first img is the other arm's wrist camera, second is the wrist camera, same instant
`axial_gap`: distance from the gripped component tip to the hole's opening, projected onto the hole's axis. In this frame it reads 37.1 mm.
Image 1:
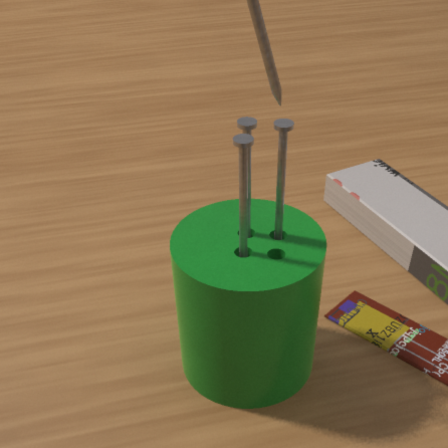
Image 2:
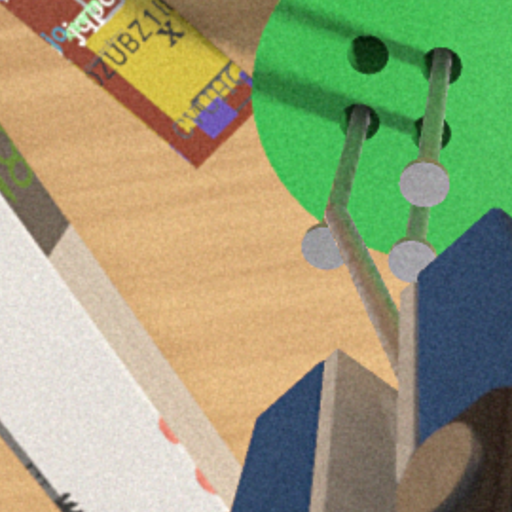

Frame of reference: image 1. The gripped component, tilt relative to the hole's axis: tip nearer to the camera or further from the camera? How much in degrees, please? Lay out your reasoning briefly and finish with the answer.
If it were straight, the gripped component would be seen about 67° from end-on
It's seen about 60° from end-on
Its rear end leans 67 - 60 = 7° nearer to the camera, so its tip points further from the camera
Answer: Further, 7 degrees

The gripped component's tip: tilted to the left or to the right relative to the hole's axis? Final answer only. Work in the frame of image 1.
Right

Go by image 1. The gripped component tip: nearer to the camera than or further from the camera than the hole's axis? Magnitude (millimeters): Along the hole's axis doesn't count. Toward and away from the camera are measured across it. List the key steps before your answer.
Image 1: tip at x=280, y=105, hole at x=276, y=254
Image 2: tip at x=330, y=203, hole at x=367, y=54
Let g be the gap along the axis, d the offset away from image 1's camera, and s the offset to the right in image 1
s ≈ -0.6 mm
In image 1 it looks 29.4 mm out along the axis: 0.8 g + 0.59 d = 29.4
In image 2 it looks 12.9 mm out along the axis: 0.37 g + 0.92 d + 0.16 s = 12.9
Solving: g = 37.4 mm, d = -0.9 mm
Answer: Nearer, 0.9 mm
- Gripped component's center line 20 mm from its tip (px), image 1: x=253, y=3
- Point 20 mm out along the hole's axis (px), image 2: x=346, y=128
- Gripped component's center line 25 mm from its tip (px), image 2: x=391, y=331
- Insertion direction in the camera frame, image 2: [0.02, -0.49, 0.87]
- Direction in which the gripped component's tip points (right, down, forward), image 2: [-0.27, -0.38, 0.88]
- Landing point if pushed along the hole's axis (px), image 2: x=373, y=49
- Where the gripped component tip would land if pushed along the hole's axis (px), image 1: x=273, y=255

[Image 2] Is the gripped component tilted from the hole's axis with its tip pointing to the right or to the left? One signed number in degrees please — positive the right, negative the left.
-14

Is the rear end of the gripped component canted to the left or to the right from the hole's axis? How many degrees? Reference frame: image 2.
Right, 14 degrees
